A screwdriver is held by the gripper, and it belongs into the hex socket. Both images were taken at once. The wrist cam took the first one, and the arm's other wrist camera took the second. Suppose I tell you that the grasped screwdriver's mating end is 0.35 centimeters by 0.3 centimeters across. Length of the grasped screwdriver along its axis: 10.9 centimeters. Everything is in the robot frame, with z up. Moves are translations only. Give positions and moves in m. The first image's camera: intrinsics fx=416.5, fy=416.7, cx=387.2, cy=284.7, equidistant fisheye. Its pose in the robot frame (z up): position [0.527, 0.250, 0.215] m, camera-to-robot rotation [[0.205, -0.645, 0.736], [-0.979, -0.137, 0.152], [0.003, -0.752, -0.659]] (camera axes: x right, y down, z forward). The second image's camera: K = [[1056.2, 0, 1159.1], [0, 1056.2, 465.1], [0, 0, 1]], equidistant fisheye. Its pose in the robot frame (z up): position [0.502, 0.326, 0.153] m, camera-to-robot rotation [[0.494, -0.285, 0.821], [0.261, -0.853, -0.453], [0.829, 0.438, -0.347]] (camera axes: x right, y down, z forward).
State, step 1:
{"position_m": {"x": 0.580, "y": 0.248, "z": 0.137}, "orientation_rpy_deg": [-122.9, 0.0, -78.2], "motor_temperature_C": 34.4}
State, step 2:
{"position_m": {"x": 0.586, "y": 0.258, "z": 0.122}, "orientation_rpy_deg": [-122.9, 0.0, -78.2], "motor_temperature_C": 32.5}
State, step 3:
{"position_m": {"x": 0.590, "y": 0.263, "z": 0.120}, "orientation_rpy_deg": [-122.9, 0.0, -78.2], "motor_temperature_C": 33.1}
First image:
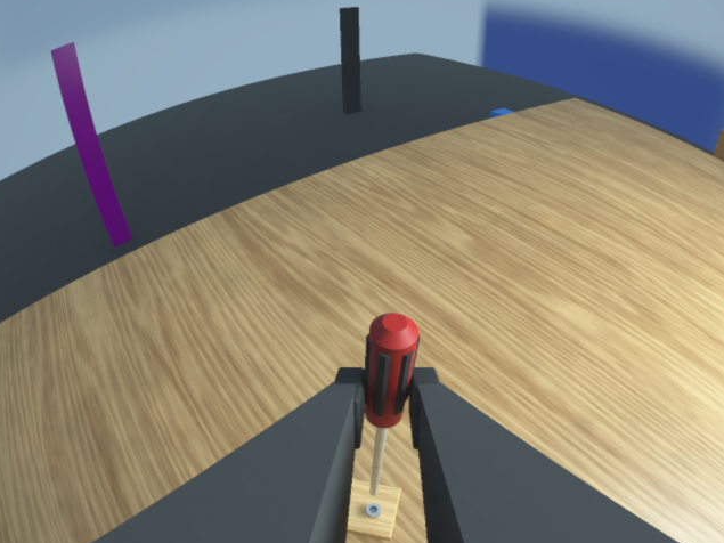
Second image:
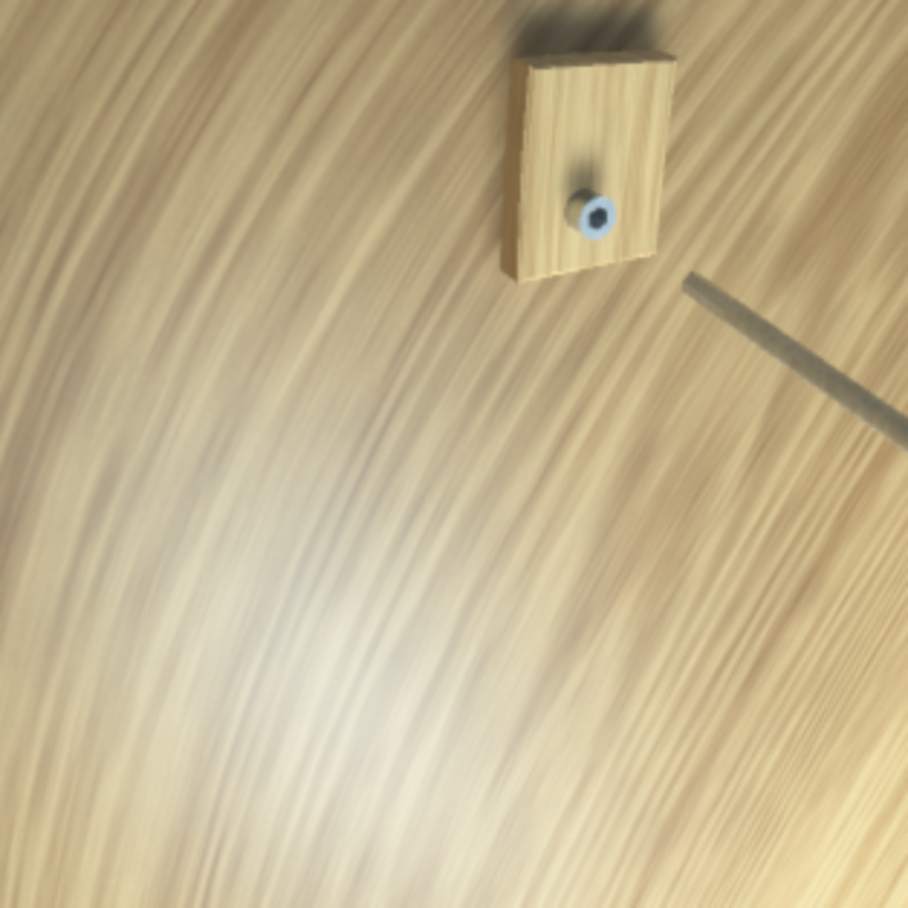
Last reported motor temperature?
33.1 C
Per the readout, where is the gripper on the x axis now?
0.590 m
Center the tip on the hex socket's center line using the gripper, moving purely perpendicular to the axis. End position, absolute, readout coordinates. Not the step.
{"x": 0.591, "y": 0.264, "z": 0.120}
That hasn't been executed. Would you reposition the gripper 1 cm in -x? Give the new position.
{"x": 0.580, "y": 0.263, "z": 0.120}
